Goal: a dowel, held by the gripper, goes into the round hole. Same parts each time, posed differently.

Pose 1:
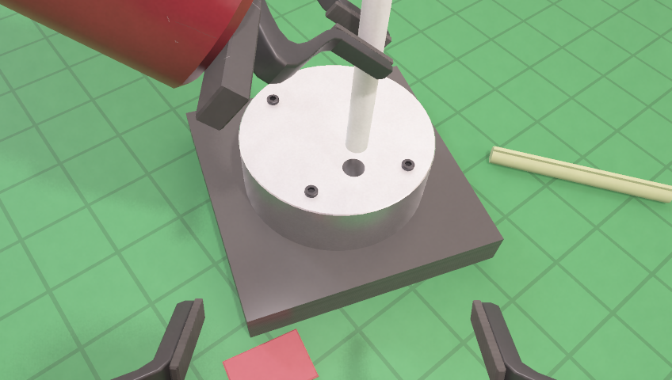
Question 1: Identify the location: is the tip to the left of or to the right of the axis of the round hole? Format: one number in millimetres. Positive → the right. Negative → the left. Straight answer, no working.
0

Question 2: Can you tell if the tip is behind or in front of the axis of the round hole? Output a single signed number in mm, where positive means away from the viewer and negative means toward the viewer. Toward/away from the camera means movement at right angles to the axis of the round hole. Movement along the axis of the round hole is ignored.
-4

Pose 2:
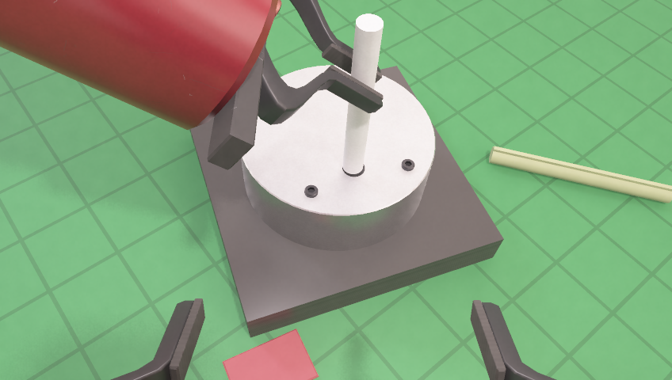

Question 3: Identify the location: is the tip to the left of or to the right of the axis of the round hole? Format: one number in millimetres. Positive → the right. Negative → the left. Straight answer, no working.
0

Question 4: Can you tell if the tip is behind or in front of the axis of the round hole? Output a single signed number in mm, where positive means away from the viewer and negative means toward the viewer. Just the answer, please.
0

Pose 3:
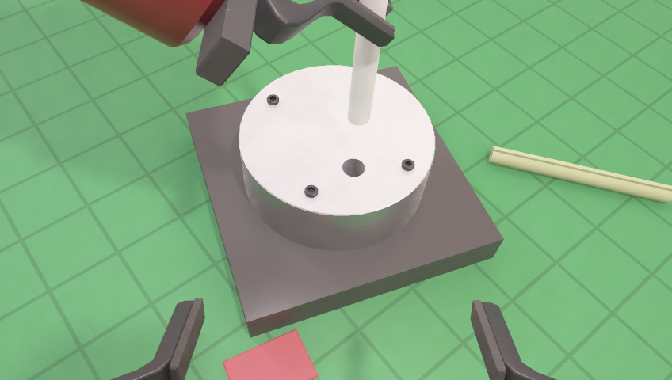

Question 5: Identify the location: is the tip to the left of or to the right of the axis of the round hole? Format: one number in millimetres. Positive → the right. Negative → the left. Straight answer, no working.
0

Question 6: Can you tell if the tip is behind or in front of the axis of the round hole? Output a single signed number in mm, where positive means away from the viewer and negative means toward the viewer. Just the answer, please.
3

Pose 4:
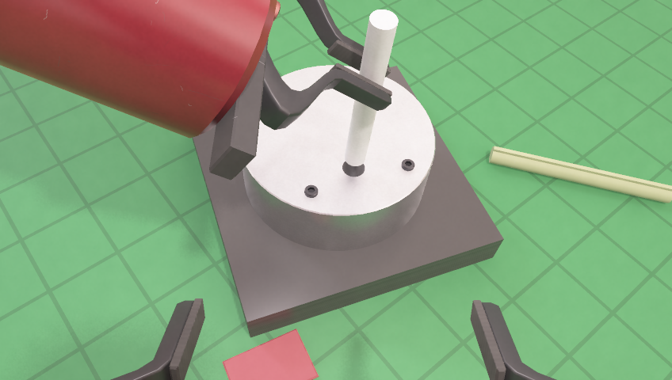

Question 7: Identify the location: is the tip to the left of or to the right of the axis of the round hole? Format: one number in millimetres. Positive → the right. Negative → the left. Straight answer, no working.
0

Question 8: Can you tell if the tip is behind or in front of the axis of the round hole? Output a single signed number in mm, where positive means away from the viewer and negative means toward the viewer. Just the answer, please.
0
